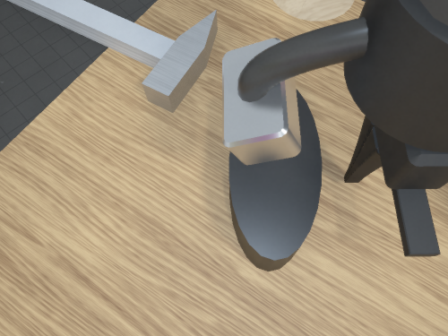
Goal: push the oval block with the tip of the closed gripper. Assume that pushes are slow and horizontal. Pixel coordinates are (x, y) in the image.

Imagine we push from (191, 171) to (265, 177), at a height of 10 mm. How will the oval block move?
It slides along with almost no turn.
